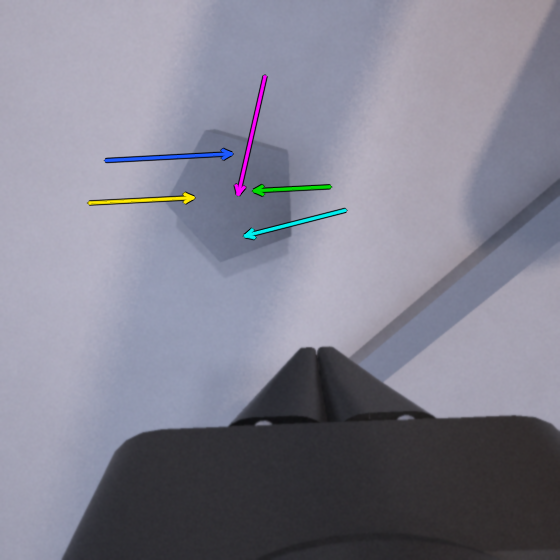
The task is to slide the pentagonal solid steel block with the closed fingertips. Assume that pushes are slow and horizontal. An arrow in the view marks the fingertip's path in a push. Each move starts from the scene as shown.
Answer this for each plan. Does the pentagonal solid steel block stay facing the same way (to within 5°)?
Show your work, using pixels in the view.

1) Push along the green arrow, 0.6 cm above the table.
Center of mass: (237, 194)
Path: (329, 186) to (254, 190)
The line of the push goes through the center of mass.
That leaves almost no lever to turn it.
Answer: Yes

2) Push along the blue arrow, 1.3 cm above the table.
Center of mass: (237, 194)
Path: (106, 160) to (230, 153)
Looking along the push, its line passes 1.8 cm left of the center of mass.
Pushing on the left turns it clockwise.
Answer: No

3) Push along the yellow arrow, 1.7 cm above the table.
Center of mass: (237, 194)
Path: (89, 202) to (192, 197)
The line of the push goes through the center of mass.
That leaves almost no lever to turn it.
Answer: Yes
